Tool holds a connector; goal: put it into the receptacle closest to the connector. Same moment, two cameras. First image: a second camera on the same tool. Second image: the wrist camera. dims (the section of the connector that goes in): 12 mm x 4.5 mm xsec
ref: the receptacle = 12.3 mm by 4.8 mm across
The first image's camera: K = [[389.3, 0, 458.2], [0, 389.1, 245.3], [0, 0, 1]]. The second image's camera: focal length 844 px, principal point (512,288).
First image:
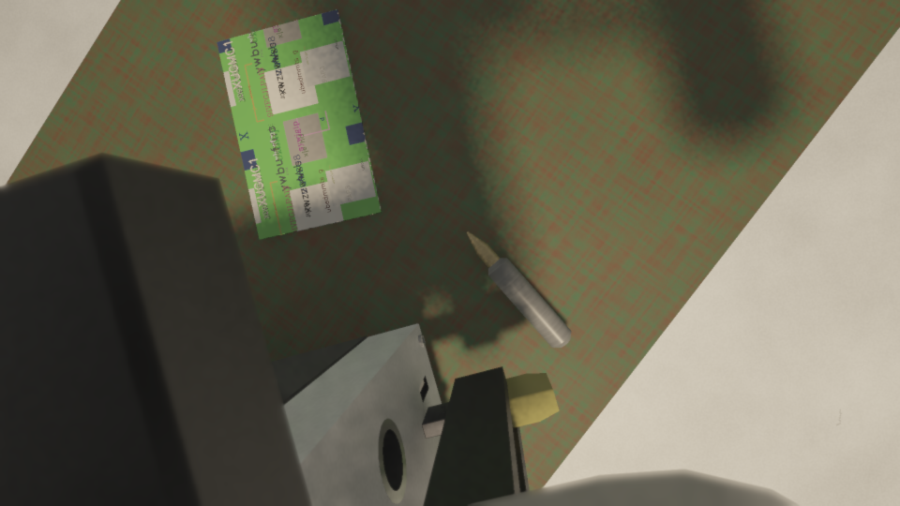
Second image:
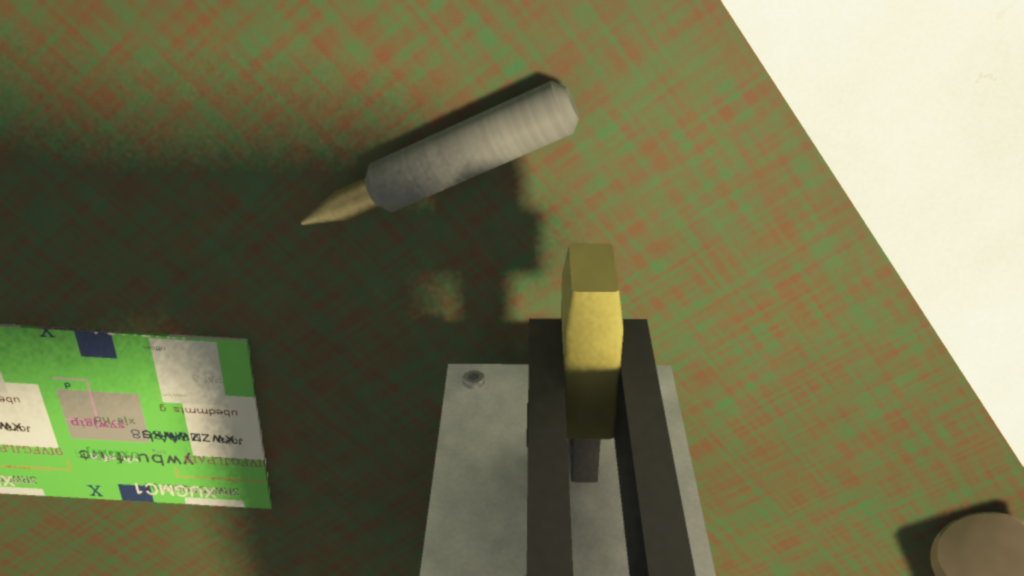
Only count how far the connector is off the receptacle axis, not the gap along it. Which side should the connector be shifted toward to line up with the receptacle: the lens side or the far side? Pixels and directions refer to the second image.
the far side
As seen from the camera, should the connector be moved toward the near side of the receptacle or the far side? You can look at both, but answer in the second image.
far
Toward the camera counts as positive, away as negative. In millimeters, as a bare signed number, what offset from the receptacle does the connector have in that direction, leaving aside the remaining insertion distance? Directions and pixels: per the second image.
8.1
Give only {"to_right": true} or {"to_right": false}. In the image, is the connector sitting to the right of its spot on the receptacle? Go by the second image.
{"to_right": true}
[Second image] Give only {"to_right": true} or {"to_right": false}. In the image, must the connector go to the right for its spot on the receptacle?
{"to_right": false}
